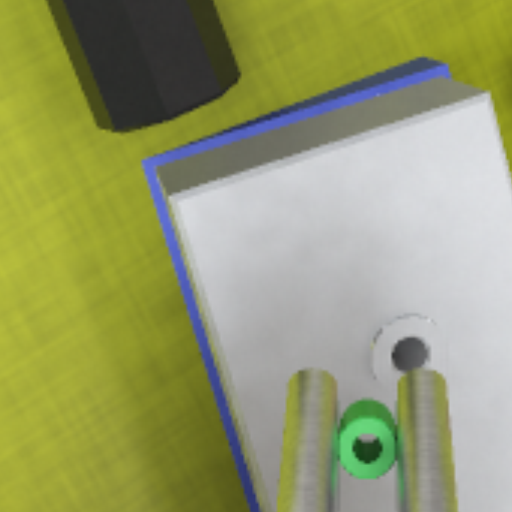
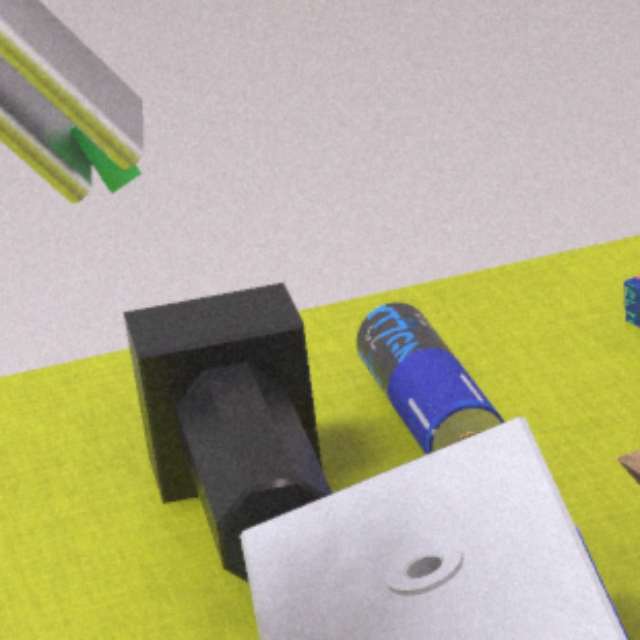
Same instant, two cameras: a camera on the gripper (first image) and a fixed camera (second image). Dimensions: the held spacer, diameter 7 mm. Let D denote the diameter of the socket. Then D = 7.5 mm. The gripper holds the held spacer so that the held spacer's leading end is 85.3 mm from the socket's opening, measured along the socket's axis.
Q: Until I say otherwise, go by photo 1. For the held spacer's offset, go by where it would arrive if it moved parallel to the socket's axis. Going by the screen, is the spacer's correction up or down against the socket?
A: The correction is down on the screen.
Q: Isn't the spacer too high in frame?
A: Yes
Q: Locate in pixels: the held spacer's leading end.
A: (367, 427)
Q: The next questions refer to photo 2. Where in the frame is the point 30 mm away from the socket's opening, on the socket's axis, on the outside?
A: (369, 441)
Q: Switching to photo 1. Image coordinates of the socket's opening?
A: (410, 356)
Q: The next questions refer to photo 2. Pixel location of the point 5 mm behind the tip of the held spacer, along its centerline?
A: (111, 161)
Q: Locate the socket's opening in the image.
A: (423, 565)
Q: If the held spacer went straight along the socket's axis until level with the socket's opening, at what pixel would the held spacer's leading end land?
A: (295, 541)
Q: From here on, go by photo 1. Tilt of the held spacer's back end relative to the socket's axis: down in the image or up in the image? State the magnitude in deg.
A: 13.0 deg up
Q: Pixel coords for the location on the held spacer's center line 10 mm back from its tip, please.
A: (367, 441)
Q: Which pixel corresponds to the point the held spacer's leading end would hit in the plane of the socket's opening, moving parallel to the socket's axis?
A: (255, 260)
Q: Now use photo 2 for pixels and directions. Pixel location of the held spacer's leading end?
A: (126, 183)
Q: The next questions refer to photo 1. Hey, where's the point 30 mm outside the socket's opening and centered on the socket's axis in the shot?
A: (459, 410)
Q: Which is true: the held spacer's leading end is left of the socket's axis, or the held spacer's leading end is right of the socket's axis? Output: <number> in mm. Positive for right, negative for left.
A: -31.1
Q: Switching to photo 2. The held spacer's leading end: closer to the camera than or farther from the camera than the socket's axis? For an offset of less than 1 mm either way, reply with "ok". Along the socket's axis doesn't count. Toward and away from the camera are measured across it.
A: Farther
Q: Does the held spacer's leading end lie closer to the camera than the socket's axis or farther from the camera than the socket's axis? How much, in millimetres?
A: 30.9 mm farther
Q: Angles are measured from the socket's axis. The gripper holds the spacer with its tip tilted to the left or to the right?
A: The tip is tilted to the right.
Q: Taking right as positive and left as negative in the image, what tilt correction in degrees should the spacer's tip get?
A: -8.8°
